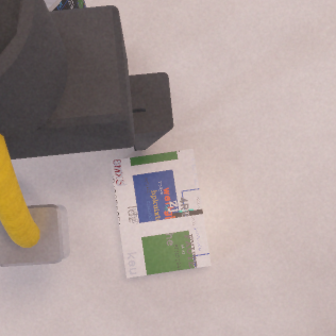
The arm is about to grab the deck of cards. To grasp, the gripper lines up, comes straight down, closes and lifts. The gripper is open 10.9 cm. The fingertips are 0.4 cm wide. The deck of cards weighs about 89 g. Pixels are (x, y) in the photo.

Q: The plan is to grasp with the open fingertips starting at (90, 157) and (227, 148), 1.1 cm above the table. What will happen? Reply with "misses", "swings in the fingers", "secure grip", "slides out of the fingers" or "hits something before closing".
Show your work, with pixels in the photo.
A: Way in: clear.
The fingers overlap it by 0.7 cm from their tips.
They meet a corner or a slope.
That's too steep for friction to hold.
Answer: slides out of the fingers
